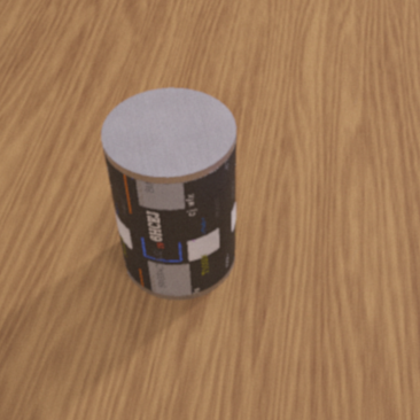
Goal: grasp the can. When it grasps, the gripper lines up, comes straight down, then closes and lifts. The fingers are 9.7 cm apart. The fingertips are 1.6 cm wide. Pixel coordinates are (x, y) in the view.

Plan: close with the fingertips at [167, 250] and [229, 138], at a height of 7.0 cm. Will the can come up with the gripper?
Yes.
